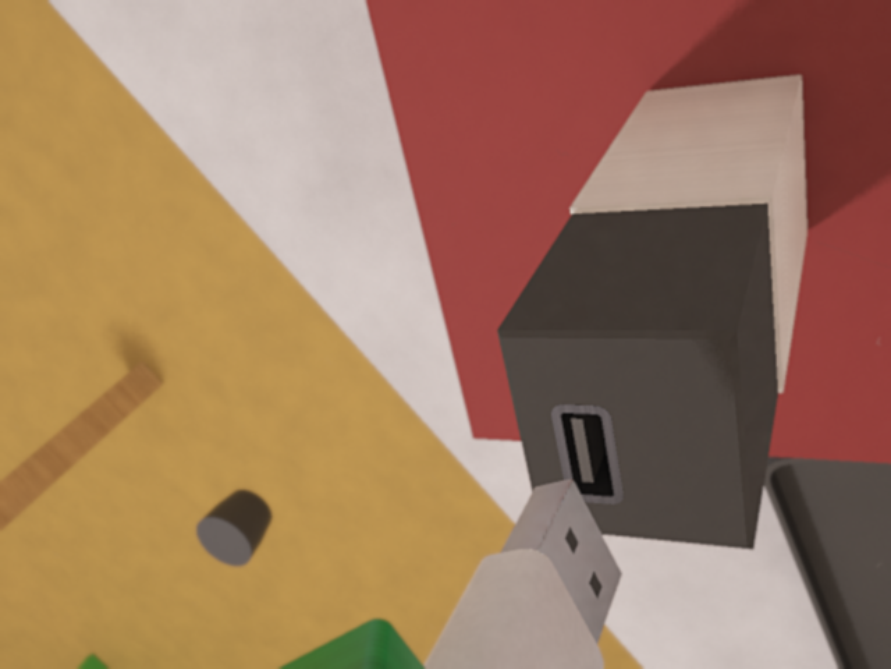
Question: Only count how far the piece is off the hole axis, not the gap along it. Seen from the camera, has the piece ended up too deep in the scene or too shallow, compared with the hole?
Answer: Too shallow
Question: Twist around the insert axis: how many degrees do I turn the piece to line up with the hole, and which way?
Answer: 19°, clockwise
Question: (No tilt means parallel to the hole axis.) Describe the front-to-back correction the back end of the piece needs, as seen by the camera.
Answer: Leaning away from the camera
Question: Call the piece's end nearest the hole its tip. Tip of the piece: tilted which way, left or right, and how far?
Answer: 2° to the right
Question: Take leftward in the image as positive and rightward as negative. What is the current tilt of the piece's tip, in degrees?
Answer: -2°
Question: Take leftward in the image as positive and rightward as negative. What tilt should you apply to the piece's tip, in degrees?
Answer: 2°
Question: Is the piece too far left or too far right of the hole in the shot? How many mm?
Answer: Right, 2.1 mm
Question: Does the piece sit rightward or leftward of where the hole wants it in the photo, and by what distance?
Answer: Rightward, 2.1 mm
